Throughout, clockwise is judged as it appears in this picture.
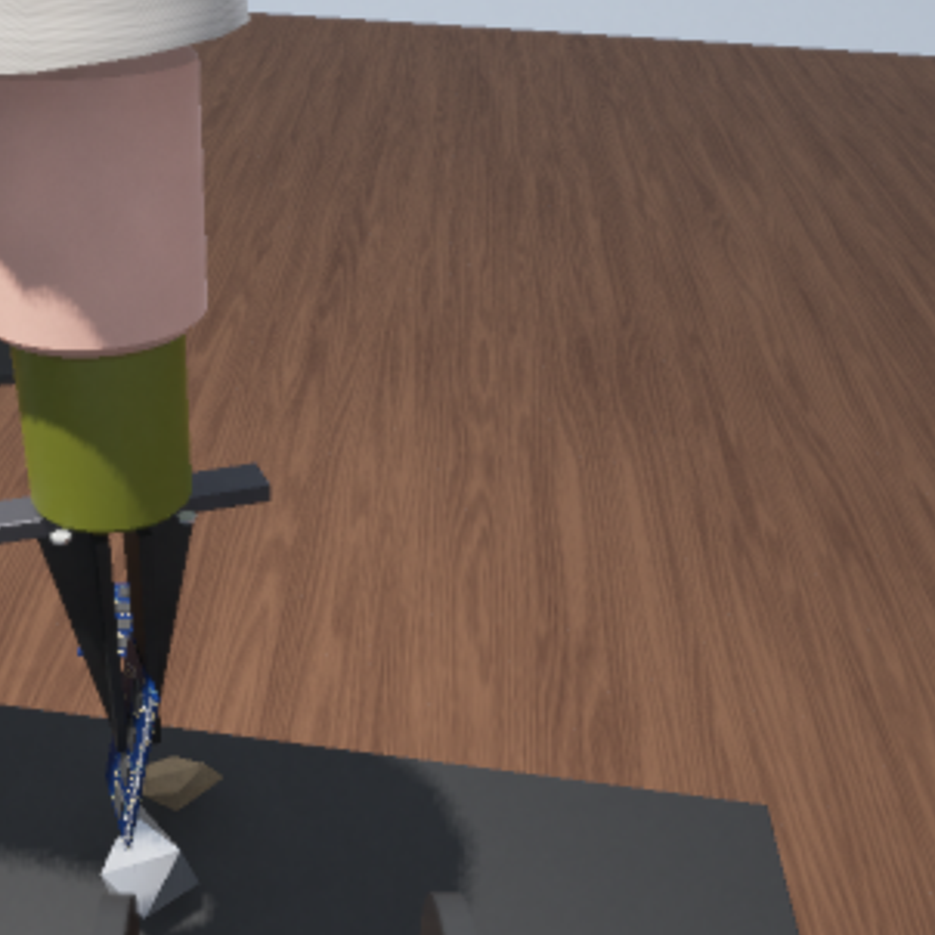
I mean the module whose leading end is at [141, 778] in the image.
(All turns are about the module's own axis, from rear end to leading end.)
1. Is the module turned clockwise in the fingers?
Yes
